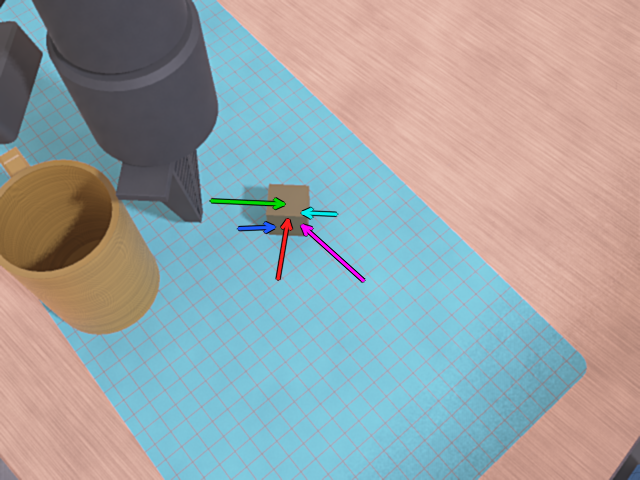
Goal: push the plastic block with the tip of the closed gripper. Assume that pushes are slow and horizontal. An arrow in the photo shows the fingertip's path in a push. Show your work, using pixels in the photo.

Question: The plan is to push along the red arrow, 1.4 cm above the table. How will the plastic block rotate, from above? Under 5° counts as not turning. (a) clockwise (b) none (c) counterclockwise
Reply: Center of mass: (288, 210)
Path: (278, 278) to (287, 220)
The line of the push goes through the center of mass.
That leaves almost no lever to turn it.
Answer: b
